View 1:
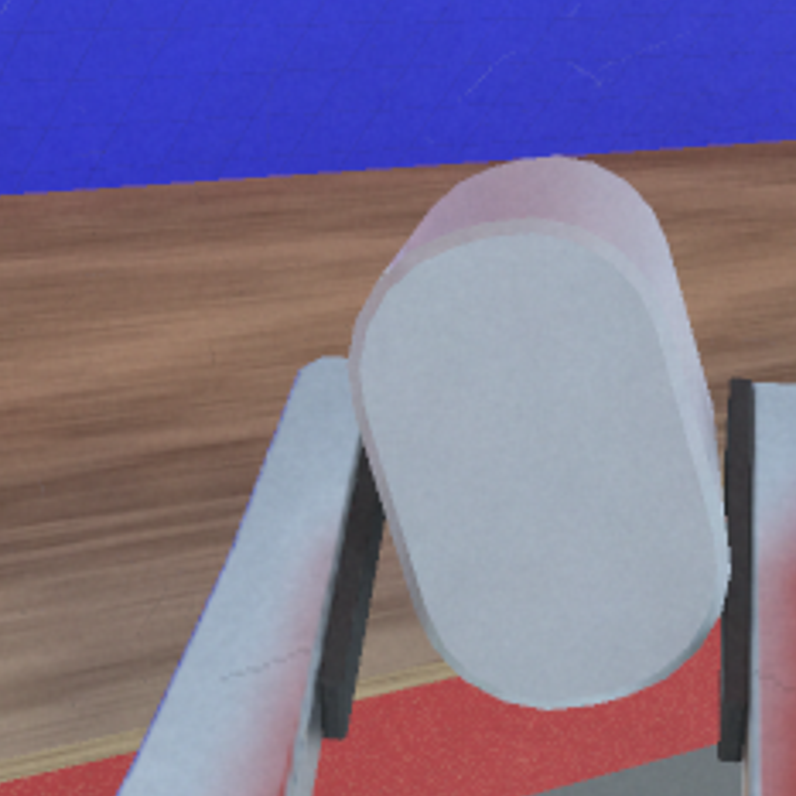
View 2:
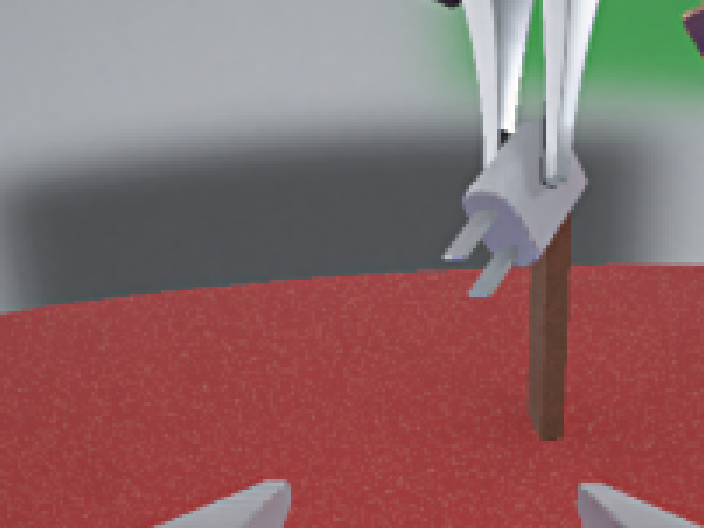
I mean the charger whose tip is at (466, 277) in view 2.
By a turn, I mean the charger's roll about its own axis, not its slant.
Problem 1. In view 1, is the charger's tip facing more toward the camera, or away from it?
away
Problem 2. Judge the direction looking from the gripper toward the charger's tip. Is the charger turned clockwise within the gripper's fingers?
no
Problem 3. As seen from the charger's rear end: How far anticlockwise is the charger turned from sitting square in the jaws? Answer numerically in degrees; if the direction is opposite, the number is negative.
19
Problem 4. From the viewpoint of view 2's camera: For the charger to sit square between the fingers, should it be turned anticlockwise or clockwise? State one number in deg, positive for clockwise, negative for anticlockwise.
-19
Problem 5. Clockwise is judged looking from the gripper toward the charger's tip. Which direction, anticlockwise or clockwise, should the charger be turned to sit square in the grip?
clockwise
